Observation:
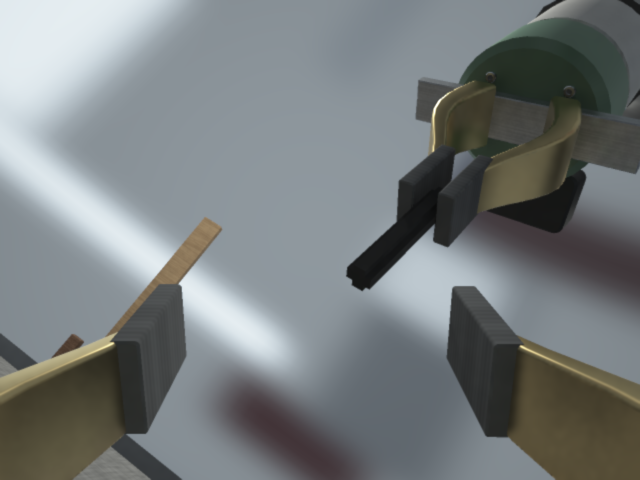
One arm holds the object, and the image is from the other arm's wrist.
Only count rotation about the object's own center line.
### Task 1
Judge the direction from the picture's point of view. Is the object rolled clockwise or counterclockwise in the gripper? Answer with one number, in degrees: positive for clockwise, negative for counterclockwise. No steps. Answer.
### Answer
+6
